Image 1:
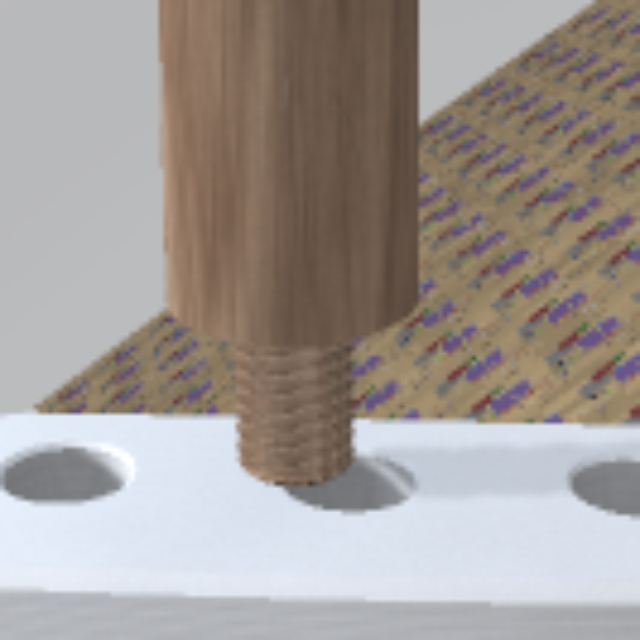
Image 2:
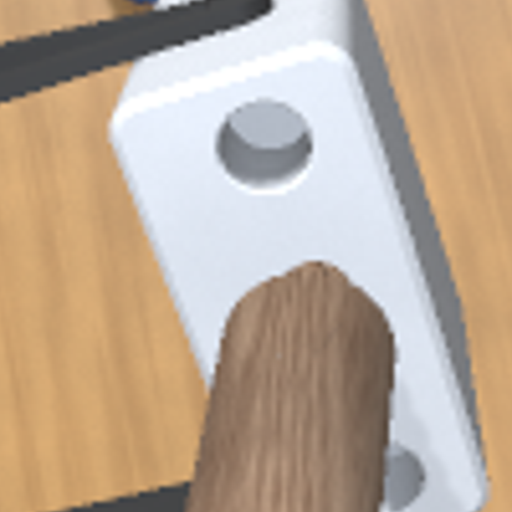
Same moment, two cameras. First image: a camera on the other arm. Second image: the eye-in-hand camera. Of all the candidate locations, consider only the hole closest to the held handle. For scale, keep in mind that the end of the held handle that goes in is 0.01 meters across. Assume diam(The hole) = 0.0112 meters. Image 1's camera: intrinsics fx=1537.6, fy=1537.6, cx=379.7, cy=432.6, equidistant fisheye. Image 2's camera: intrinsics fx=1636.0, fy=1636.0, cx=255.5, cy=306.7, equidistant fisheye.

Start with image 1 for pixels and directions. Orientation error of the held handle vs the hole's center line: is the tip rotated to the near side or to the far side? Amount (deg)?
3 degrees to the far side
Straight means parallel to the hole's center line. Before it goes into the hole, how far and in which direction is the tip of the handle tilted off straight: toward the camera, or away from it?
3° away from the camera
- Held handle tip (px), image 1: (296, 460)
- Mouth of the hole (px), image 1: (350, 478)
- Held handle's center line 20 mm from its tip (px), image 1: (291, 235)
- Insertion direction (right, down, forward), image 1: [-0.02, 0.91, 0.42]
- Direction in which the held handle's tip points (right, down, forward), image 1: [-0.01, 0.89, 0.46]
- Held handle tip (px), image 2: (316, 295)
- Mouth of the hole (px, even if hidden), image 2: (326, 323)
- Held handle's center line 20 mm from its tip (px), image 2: (305, 372)
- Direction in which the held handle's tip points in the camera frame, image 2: [0.10, -0.43, 0.90]
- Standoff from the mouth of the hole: 0.1 cm
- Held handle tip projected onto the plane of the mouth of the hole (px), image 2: (316, 290)
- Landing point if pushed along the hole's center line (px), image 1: (296, 475)
